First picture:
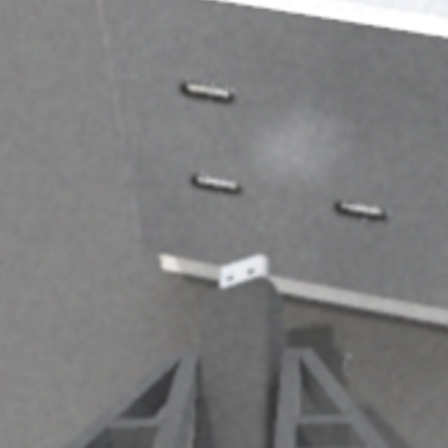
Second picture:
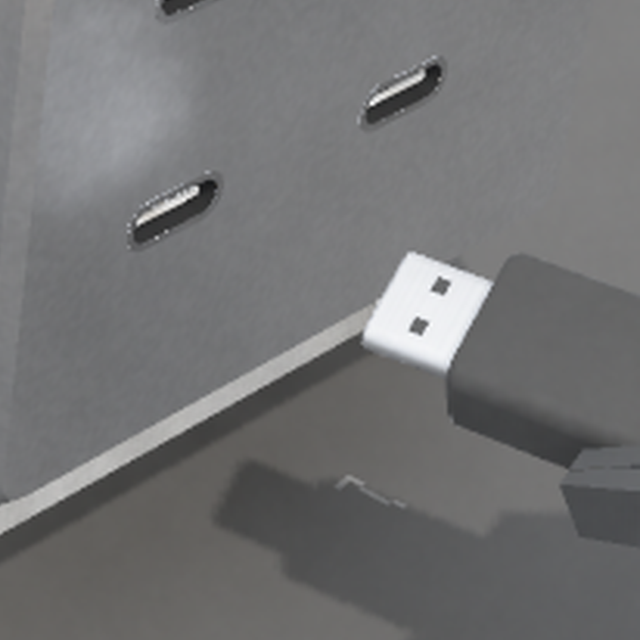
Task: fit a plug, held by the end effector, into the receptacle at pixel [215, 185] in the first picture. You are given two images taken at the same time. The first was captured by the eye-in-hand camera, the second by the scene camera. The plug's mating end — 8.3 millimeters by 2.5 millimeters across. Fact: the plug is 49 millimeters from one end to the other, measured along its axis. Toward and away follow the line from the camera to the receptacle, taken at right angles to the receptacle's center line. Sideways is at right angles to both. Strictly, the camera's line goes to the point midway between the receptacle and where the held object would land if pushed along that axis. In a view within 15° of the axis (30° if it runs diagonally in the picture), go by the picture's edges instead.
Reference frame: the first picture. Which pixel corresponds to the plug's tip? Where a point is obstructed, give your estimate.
[244, 265]

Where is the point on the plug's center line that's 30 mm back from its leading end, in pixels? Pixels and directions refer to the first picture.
[238, 411]

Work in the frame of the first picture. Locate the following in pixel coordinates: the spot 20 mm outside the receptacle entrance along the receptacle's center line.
[176, 270]

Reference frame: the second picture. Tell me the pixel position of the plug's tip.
[386, 299]

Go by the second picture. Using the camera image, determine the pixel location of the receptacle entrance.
[175, 211]

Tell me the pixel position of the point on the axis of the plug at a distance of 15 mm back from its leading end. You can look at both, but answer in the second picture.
[593, 377]

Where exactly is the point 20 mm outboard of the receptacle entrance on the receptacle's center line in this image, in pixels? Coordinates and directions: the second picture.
[399, 350]

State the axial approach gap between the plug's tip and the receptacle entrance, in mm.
12.5 mm

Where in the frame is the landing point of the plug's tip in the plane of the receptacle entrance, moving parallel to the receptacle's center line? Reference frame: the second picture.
[250, 216]

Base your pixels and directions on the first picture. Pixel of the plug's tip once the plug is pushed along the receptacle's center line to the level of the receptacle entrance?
[266, 212]

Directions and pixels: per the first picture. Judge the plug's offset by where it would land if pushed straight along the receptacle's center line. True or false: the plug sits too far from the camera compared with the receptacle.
True

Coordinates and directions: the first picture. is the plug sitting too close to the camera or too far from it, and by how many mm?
too far from the camera, 0.9 mm

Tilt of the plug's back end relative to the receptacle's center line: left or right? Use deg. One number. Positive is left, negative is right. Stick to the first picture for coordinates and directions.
-14.3

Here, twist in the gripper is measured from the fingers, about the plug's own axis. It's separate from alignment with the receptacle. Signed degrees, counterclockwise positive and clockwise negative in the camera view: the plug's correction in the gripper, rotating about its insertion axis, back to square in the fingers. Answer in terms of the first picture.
-23.1°

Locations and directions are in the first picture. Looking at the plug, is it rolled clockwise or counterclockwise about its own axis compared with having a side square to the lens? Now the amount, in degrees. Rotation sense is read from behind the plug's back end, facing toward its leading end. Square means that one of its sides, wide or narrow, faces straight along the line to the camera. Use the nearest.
counterclockwise, 28.4°

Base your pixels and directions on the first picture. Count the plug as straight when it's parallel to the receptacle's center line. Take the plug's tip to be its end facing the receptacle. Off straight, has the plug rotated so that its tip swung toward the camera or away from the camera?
Away from the camera

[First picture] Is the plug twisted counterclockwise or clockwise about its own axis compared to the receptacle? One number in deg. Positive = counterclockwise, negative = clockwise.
+23.6

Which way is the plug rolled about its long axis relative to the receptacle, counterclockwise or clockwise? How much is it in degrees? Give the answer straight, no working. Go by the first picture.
counterclockwise, 23.6°
